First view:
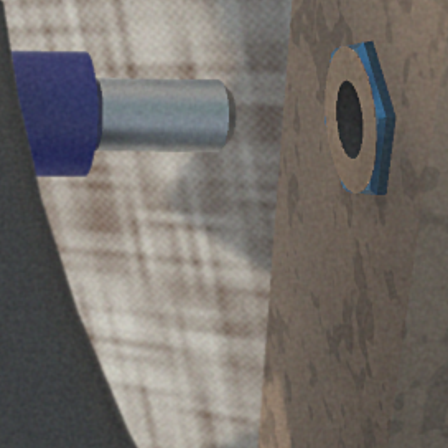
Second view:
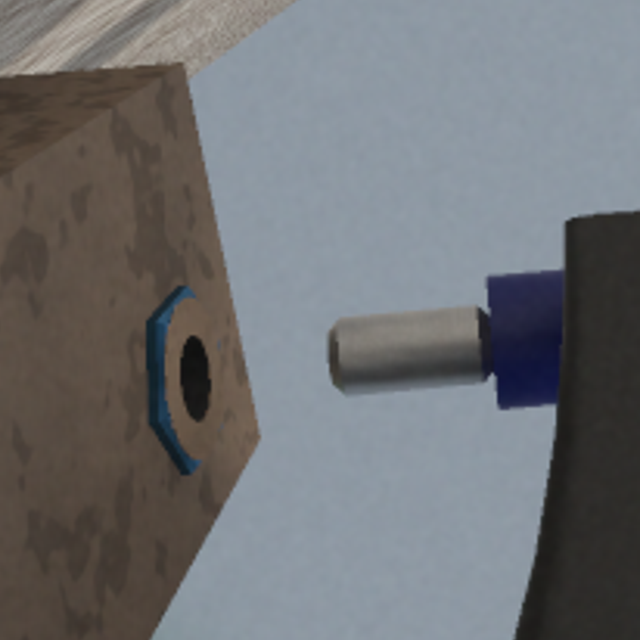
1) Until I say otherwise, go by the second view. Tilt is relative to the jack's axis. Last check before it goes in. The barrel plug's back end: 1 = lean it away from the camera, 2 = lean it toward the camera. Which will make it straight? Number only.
2
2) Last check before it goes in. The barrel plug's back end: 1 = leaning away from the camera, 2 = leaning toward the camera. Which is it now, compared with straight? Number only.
1
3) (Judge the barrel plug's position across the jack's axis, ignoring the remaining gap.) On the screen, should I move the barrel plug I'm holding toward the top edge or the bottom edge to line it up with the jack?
bottom
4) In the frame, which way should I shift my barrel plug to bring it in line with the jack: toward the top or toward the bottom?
bottom
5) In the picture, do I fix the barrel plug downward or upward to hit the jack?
Fix it downward in the picture.
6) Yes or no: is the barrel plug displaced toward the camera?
No
